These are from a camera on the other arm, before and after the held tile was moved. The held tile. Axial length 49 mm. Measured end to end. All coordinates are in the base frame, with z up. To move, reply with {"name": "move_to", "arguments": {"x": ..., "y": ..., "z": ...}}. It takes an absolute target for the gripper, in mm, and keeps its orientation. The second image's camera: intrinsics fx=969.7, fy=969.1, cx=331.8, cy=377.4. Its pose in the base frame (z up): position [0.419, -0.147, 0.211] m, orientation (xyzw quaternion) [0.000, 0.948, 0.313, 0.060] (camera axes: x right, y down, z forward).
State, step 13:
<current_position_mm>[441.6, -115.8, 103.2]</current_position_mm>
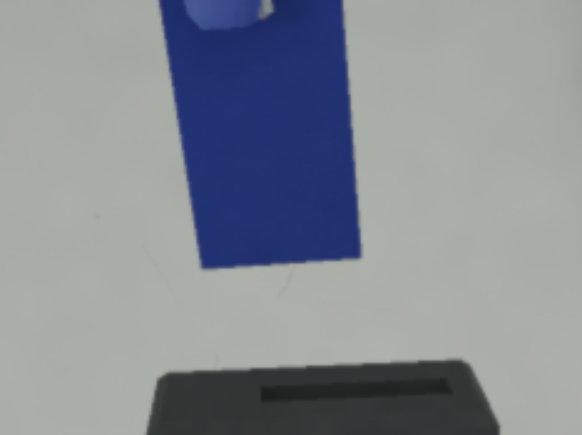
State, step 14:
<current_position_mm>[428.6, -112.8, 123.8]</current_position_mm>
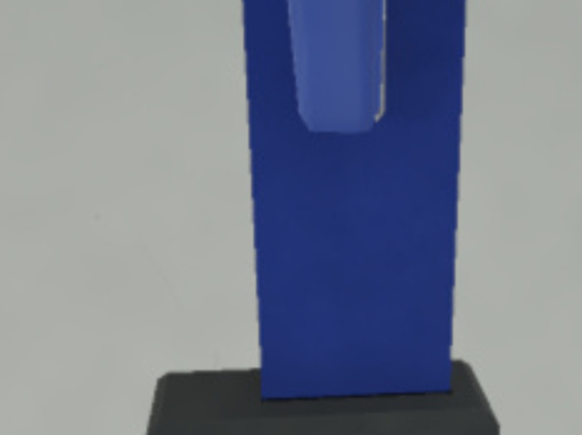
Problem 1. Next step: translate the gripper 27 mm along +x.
{"name": "move_to", "arguments": {"x": 455.6, "y": -112.8, "z": 123.8}}
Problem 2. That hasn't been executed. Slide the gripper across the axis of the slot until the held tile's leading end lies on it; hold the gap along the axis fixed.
{"name": "move_to", "arguments": {"x": 428.5, "y": -112.8, "z": 123.7}}
